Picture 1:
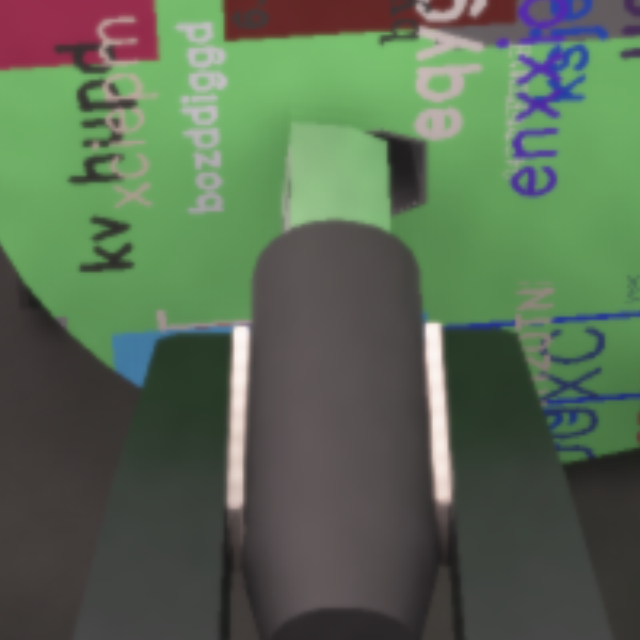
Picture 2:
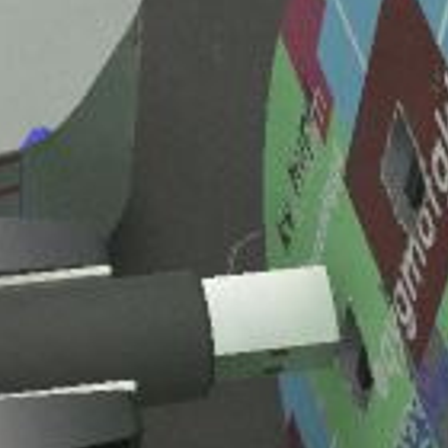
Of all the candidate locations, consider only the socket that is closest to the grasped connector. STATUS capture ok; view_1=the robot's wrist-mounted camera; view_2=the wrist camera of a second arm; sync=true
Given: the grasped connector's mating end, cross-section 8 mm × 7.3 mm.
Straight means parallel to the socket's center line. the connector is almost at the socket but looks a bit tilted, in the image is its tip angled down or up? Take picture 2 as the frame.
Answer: its tip is angled down.

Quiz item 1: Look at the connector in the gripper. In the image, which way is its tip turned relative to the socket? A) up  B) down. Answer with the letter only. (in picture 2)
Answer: B

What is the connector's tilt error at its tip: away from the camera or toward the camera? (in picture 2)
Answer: The tip is off by 2.2° toward the camera.

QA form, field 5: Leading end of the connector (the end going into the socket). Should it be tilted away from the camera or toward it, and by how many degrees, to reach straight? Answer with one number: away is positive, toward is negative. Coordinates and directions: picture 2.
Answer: 2.2°

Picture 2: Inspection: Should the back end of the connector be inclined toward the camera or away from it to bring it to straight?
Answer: The back end should be inclined 2.2° toward the camera.

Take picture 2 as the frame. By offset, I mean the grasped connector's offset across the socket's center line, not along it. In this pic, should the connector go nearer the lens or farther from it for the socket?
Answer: Farther

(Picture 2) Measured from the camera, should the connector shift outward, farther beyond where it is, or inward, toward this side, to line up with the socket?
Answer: Outward

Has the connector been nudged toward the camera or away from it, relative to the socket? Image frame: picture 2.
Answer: Toward it

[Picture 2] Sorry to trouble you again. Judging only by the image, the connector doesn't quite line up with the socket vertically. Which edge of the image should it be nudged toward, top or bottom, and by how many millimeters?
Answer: Bottom, 4 mm

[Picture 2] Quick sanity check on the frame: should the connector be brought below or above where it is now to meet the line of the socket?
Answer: Below
